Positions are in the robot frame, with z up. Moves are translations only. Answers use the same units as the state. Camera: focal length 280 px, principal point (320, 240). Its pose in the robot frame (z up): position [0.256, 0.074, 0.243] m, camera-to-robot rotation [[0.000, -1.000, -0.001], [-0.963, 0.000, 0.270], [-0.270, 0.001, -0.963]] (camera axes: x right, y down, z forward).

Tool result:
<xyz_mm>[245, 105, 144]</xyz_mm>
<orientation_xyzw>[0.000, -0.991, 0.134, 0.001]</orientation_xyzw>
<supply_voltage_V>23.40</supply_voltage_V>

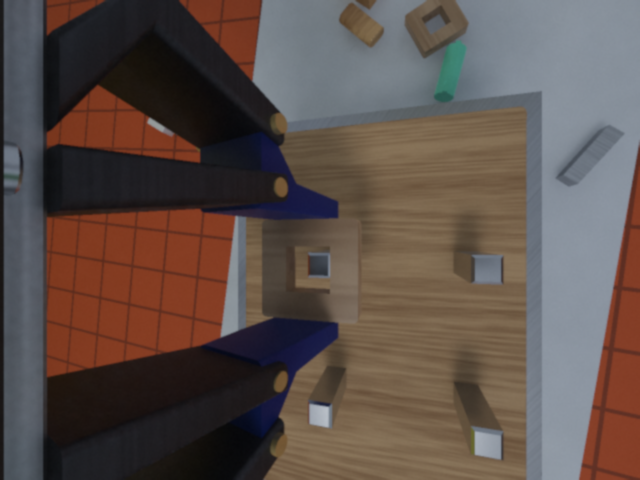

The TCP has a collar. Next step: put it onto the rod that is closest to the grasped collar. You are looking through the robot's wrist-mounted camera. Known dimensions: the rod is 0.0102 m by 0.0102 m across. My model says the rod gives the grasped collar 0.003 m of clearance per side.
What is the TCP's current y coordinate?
105
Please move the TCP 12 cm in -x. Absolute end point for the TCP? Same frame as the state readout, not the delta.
[125, 105, 144]
